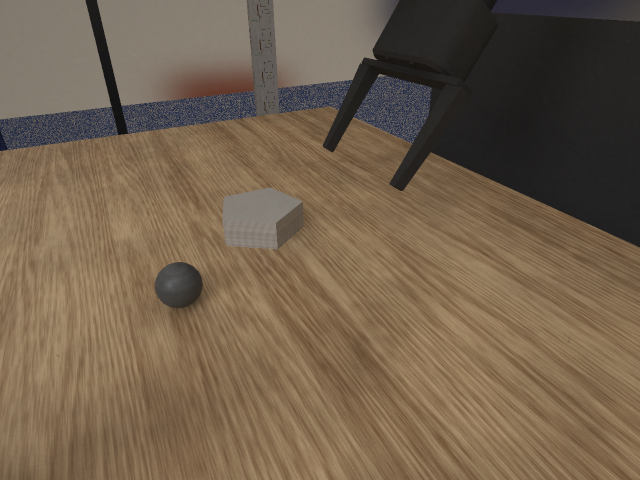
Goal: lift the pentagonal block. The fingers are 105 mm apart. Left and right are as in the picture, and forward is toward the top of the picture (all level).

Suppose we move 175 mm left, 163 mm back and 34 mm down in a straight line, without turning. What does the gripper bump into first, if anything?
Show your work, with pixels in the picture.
Path of the gripper's tip: (357, 166) to (100, 313)
Height above the table: 50 mm to 16 mm
Nothing is in the way.
Answer: Nothing
